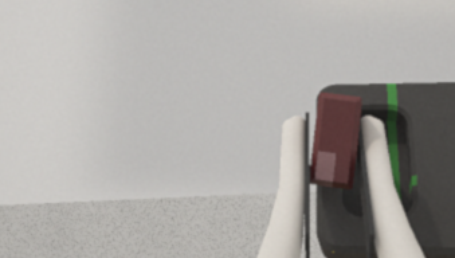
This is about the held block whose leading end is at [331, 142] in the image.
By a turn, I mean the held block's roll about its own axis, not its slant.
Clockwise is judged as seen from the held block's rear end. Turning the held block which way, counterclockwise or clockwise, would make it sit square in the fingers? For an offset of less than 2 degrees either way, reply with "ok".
counterclockwise
